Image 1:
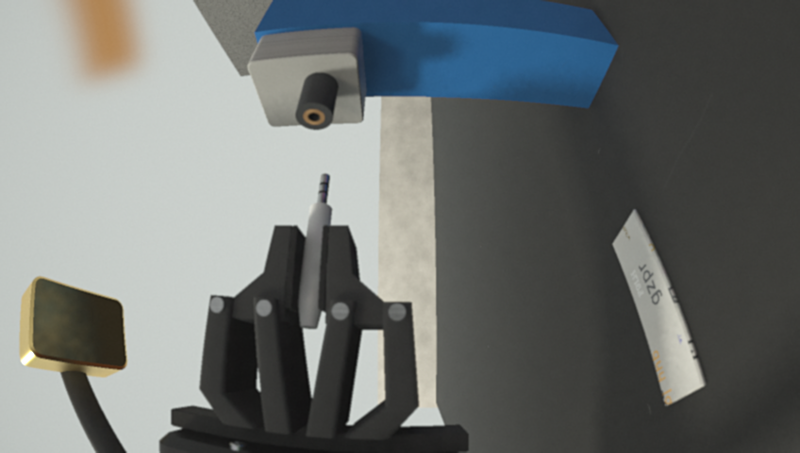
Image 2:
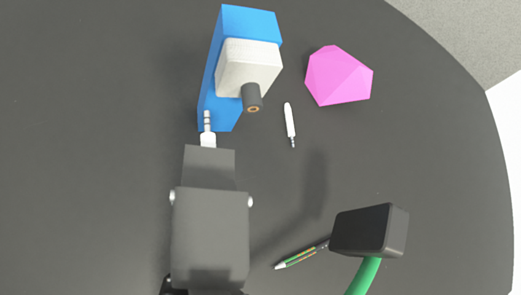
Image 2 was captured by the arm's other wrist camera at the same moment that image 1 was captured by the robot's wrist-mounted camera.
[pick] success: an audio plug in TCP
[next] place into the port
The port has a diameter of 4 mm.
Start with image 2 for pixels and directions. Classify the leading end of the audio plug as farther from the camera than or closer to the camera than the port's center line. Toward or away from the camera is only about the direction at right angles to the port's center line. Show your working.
Image 2: tip at (206, 111), port at (253, 109)
Image 1: tip at (325, 175), port at (314, 117)
Let g be the gap along the axis, d the offset away from image 2's camera, and s the offset to the right in image 2
s ≈ -25.9 mm
In image 2 it looks -2.7 mm out along the axis: 0.89 g + 0.45 d + 0.05 s = -2.7
In image 1 it looks 8.2 mm across the axis (right is positive): 0.83 d - 0.56 s = 8.2
Solving: g = 2.3 mm, d = -7.6 mm
So: Closer
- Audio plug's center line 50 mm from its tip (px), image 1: (310, 313)
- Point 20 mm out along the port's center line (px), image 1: (303, 168)
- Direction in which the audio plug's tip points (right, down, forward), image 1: [0.00, -0.88, 0.48]
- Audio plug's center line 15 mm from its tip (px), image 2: (207, 137)
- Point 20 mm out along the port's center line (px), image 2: (257, 141)
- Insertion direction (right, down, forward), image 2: [-0.13, -0.94, 0.30]
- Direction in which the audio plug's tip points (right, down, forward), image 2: [-0.13, -0.94, 0.30]
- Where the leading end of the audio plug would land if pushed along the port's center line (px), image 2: (206, 107)
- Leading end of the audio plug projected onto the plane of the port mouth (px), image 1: (326, 170)

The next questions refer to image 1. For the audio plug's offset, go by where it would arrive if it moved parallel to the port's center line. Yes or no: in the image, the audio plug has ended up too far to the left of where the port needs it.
No
